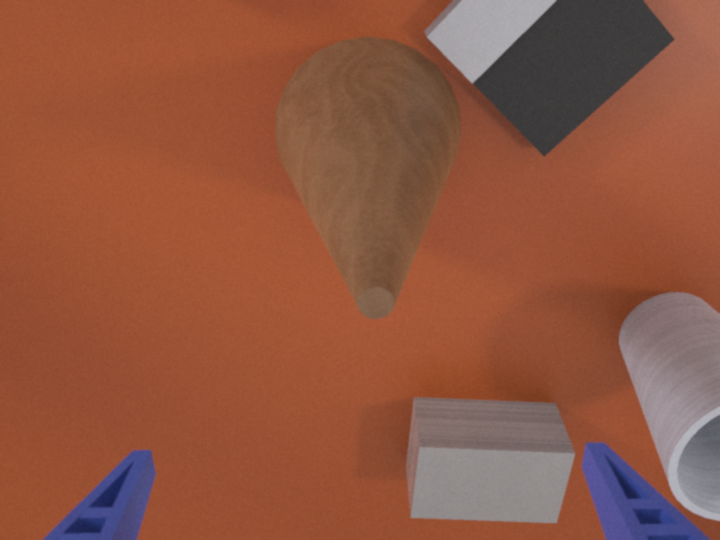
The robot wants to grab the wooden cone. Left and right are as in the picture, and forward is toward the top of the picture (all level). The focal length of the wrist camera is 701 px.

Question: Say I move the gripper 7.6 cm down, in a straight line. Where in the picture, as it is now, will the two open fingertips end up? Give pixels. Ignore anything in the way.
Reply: [217, 282] and [512, 277]

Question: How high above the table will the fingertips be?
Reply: 10.9 cm

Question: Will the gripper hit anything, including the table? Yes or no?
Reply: No

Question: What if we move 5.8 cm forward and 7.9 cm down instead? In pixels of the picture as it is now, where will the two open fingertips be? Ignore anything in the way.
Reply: [198, 86] and [532, 79]

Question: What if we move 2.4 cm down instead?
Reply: [179, 388] and [554, 382]

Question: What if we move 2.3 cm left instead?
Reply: [41, 462] and [471, 455]

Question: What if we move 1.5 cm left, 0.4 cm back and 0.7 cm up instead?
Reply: [72, 501] and [515, 494]
